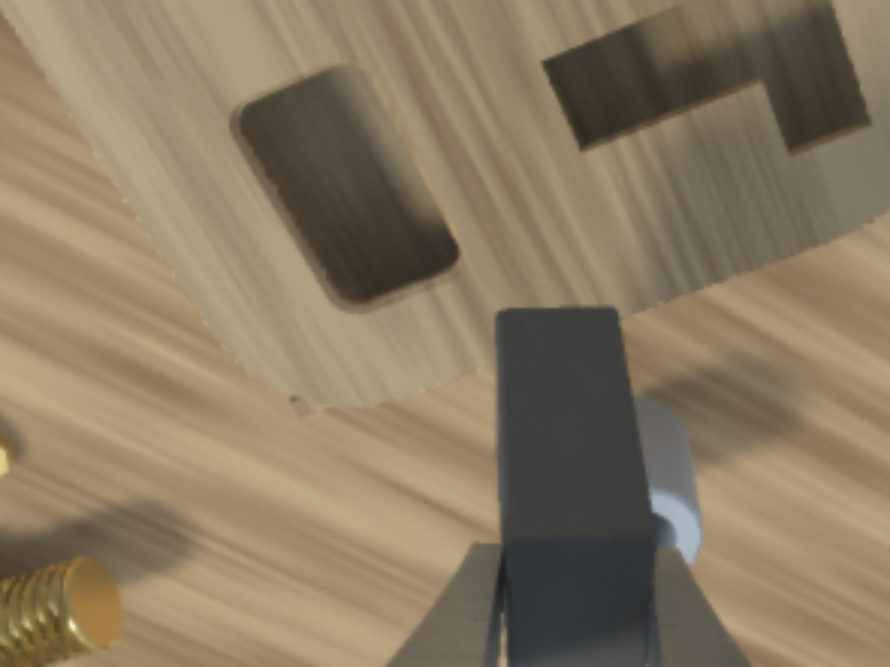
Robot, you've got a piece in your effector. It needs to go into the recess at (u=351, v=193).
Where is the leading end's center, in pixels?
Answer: (555, 396)
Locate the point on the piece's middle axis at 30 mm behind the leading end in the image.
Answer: (574, 588)
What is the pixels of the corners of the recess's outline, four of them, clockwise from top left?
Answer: (226, 114), (357, 58), (467, 268), (345, 315)
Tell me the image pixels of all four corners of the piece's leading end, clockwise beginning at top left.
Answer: (494, 307), (619, 303), (608, 476), (497, 480)
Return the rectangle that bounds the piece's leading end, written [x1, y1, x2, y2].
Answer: [494, 303, 619, 480]
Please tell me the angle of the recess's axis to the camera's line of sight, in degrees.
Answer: 26 degrees
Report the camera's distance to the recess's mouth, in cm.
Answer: 17.7 cm
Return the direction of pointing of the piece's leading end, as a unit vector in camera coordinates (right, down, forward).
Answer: [-0.06, -0.61, 0.79]
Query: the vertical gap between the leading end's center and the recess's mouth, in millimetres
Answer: 23.6 mm
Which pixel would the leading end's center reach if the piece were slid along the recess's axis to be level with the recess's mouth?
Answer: (554, 299)
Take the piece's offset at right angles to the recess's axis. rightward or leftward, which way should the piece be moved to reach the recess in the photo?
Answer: leftward
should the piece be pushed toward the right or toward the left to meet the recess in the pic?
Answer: toward the left
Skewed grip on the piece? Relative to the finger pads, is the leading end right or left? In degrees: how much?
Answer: left, 6 degrees
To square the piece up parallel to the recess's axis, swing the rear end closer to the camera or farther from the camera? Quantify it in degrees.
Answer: closer, 7 degrees
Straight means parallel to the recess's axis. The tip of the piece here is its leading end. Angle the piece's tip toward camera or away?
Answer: away
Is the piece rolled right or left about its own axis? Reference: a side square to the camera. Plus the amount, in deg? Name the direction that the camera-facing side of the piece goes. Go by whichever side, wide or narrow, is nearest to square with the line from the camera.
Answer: right, 5 degrees
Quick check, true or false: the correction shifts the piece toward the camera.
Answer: True
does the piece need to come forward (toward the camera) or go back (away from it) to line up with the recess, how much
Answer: forward, 11.7 mm
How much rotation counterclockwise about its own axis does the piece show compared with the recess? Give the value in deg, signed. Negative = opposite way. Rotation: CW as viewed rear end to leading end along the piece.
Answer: -24
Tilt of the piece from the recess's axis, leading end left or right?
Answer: left
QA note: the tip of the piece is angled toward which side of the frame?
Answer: Left
